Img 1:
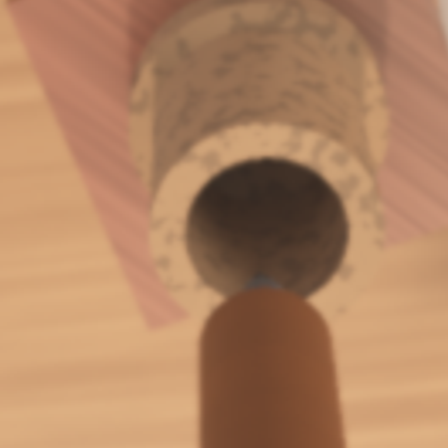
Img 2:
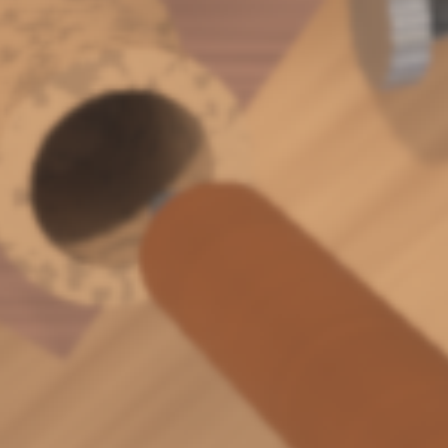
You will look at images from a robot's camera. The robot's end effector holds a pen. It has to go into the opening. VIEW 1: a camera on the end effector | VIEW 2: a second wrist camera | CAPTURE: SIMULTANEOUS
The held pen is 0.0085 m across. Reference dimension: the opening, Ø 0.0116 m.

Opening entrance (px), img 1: (266, 233)
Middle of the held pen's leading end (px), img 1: (260, 277)
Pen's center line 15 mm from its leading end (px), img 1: (267, 373)
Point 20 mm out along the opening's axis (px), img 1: (276, 353)
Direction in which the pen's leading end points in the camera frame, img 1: [0.09, -0.35, 0.93]
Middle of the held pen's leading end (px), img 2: (157, 198)
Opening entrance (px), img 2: (121, 179)
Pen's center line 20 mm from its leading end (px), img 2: (259, 298)
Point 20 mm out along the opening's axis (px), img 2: (216, 273)
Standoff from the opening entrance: 7.0 mm
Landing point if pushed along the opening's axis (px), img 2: (126, 168)
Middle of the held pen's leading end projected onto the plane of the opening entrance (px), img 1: (257, 238)
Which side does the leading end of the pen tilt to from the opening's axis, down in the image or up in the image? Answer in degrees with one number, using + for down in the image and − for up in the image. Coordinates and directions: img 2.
0.1
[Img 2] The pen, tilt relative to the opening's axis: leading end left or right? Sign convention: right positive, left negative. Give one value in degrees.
0.1
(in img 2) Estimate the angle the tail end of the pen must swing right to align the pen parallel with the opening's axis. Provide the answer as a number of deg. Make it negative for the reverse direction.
0.1
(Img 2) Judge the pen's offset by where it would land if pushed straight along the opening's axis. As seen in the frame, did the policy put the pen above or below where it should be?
Above
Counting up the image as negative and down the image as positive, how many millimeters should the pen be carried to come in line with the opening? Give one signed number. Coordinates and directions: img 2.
+0.7 mm
